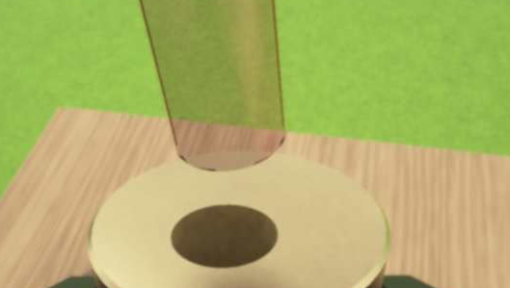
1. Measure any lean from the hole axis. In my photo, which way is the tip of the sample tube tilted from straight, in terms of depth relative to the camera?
Away from the camera
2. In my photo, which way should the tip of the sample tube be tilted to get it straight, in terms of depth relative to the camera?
Toward the camera
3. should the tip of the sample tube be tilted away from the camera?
no
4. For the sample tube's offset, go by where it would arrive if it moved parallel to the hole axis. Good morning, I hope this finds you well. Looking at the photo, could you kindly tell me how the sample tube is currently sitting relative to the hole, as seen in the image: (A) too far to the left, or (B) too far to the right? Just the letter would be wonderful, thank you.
B
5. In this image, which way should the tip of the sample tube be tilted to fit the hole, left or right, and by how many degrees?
Left, 6.8 degrees
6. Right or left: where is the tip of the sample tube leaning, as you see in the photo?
right
